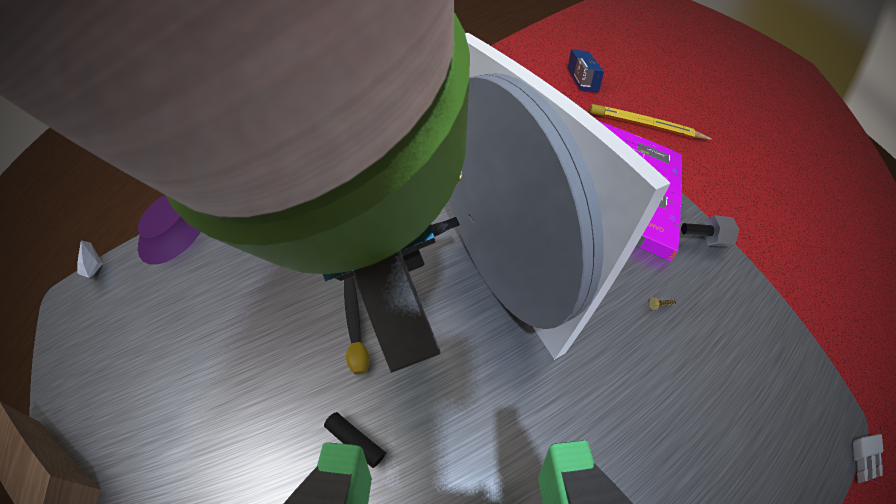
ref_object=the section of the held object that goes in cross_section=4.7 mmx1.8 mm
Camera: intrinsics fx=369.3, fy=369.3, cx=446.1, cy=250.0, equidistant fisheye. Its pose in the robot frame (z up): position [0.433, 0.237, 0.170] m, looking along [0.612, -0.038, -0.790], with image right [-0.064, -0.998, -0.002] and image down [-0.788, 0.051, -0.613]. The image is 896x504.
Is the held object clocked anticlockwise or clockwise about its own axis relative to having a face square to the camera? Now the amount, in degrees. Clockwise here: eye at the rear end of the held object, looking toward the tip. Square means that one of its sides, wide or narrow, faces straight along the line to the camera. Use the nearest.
Unclear from this view: probably between 6 degrees clockwise and 45 degrees anticlockwise. A closer look or another angle would help.

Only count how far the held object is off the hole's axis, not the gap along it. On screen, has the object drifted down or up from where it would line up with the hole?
Up

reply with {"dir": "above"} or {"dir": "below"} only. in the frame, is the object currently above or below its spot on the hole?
{"dir": "above"}

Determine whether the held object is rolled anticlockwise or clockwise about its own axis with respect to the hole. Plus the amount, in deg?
Can't tell exactly from this view: somewhere between 44 degrees clockwise and 6 degrees anticlockwise. A closer look or another angle would help.

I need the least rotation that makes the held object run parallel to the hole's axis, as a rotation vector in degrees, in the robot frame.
[1, 0, -1]

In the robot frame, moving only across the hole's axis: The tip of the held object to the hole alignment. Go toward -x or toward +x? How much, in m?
-x, 0.0010 m

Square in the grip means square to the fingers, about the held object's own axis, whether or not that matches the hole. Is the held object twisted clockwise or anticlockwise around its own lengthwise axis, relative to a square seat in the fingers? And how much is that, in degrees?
Hard to tell from this view: probably between 36 degrees clockwise and 15 degrees anticlockwise. I'd look again from closer, or from another side.

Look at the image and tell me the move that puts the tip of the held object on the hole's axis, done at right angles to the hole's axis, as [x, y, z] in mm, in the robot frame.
[-1.0, -0.4, -0.3]

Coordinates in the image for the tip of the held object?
(457, 221)

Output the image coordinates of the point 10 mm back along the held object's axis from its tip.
(439, 228)

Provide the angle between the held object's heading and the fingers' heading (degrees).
78 degrees

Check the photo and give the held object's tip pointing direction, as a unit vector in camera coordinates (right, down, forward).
[0.89, -0.36, 0.26]

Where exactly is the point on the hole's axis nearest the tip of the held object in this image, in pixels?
(458, 222)

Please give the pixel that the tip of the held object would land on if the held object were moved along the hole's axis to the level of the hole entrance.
(470, 216)
